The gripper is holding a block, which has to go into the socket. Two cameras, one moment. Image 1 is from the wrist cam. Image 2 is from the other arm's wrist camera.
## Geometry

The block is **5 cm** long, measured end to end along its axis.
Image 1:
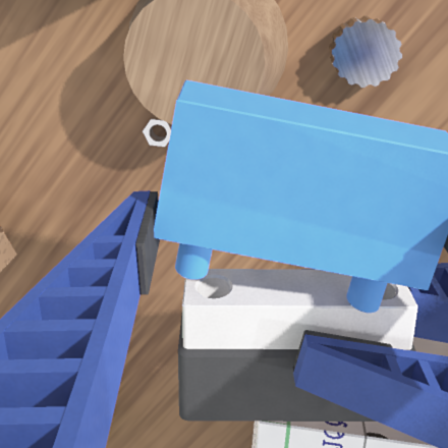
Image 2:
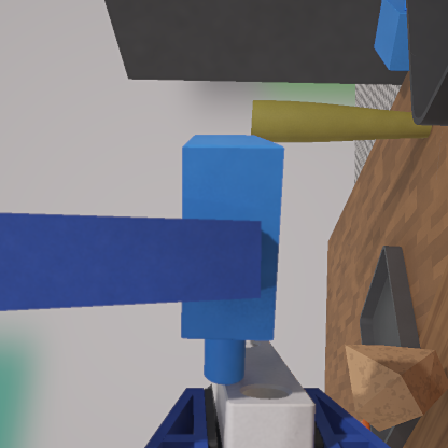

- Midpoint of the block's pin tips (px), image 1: [276, 286]
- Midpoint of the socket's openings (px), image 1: [296, 286]
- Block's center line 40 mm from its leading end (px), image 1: [311, 152]
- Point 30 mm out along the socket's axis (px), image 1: [302, 192]
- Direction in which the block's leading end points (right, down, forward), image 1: [-0.19, 0.94, 0.28]
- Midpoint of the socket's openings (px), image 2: [252, 363]
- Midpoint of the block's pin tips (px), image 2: [221, 336]
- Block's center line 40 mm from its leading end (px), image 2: [226, 180]
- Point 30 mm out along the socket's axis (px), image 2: [253, 242]
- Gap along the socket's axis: 0.53 cm
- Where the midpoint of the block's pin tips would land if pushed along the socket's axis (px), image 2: [221, 356]
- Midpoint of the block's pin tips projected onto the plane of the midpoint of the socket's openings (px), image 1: [276, 303]
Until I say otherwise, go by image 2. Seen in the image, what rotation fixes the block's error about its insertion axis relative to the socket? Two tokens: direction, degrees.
anticlockwise 2.5
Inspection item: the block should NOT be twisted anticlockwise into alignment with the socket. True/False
False
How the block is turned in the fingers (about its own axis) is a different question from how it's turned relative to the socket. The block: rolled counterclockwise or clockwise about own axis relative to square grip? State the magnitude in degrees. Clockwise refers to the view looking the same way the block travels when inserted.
Clockwise, 2.1°
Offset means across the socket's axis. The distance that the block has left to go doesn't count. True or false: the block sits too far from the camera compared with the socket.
True
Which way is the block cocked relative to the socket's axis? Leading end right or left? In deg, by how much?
Left, 1.4°
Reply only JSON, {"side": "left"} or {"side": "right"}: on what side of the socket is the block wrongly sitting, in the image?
{"side": "left"}
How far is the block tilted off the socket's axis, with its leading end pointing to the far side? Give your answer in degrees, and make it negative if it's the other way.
10.3
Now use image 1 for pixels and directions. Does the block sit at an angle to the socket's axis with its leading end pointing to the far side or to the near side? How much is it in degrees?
Near side, 2.0°
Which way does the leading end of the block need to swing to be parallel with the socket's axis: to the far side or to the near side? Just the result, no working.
Far side
